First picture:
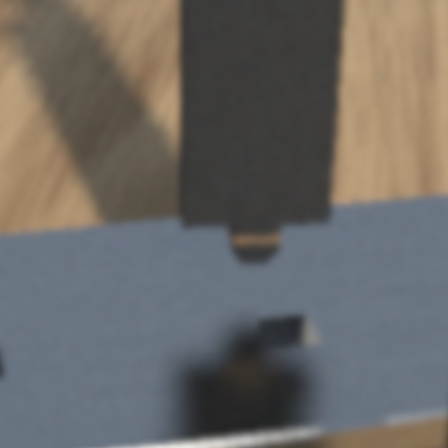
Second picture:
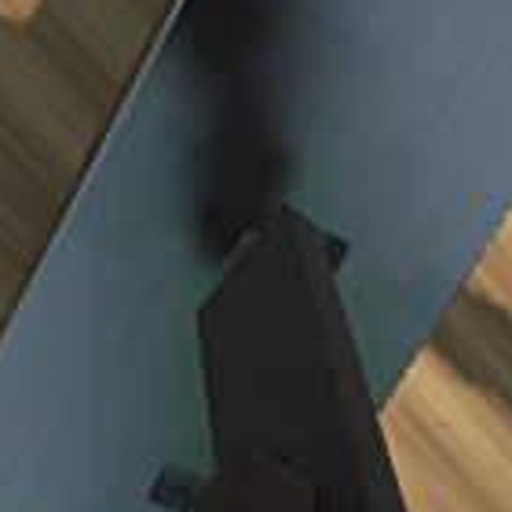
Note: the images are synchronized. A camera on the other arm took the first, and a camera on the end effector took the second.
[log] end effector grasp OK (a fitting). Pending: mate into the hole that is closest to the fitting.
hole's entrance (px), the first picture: (287, 331)
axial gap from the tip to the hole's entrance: 4 mm
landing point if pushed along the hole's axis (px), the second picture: (249, 238)
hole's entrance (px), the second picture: (317, 254)
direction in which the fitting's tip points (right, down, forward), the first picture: [0.00, 0.85, 0.52]
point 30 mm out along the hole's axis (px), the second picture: (351, 369)

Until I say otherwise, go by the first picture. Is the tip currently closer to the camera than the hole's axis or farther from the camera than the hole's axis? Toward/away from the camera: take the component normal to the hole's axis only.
farther

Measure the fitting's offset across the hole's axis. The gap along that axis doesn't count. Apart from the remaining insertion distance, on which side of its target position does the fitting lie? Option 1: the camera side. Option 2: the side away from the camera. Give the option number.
2
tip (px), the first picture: (252, 257)

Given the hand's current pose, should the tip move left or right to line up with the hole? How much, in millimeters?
right, 4 mm

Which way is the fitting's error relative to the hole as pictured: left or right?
Left
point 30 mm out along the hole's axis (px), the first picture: (309, 39)

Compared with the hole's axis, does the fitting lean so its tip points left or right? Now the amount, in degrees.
right, 1 deg

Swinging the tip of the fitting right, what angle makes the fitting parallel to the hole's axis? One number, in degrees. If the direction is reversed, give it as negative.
-1

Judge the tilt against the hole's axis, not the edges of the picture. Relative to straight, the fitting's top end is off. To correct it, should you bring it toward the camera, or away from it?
away
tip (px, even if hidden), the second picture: (252, 252)
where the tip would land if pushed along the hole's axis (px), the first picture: (250, 295)

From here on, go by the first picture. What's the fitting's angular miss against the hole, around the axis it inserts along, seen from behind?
9 degrees clockwise

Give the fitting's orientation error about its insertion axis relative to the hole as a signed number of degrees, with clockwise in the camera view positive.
9°
